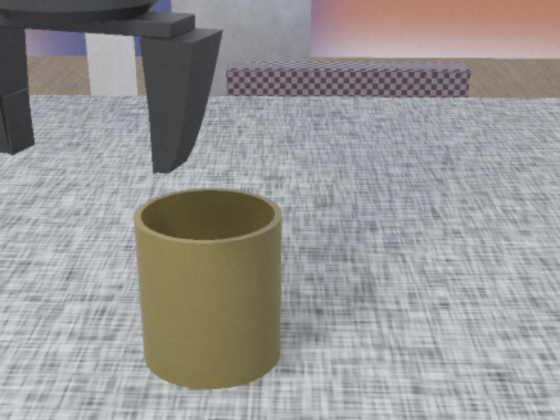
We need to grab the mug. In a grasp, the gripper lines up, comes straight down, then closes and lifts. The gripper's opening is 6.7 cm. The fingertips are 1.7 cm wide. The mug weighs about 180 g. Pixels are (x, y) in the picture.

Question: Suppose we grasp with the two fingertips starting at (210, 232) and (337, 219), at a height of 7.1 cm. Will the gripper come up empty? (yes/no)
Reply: no
